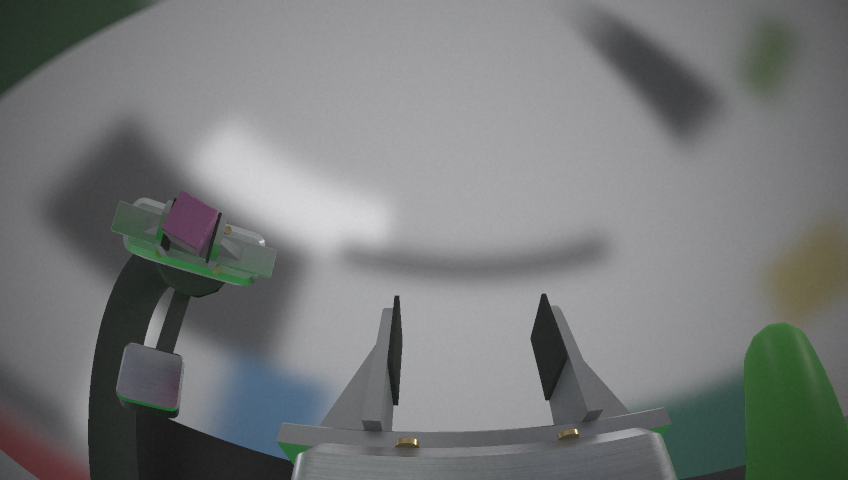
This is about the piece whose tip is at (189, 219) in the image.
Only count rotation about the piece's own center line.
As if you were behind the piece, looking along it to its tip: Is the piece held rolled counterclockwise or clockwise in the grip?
counterclockwise
